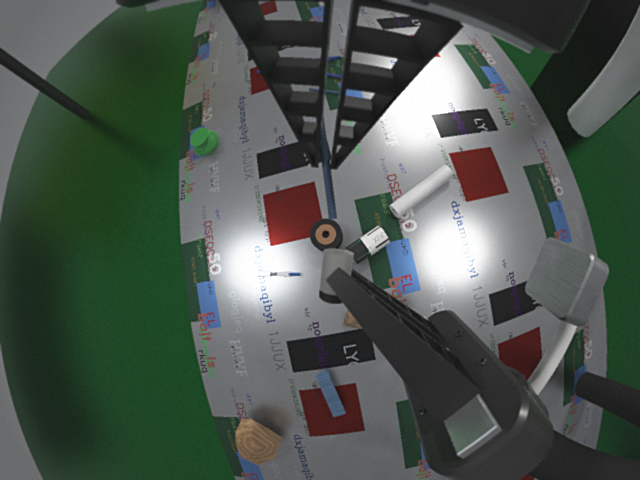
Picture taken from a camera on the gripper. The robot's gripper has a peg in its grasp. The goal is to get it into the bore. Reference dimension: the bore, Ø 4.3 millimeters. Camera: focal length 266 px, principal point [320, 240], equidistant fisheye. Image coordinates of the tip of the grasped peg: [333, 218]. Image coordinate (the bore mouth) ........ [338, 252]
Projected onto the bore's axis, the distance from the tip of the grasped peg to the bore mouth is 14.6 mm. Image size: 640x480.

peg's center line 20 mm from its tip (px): [327, 177]
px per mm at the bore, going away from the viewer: 0.4
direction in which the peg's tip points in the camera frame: [0.13, 0.98, 0.15]
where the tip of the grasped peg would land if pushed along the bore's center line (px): [329, 248]
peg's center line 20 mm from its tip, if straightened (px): [337, 177]

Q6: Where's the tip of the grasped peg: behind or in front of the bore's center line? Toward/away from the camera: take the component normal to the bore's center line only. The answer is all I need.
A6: behind

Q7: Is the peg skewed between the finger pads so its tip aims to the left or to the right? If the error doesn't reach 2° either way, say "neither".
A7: right

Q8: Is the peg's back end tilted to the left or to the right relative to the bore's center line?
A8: left

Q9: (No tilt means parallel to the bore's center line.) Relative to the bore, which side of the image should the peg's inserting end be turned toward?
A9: Left
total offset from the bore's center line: 8 mm
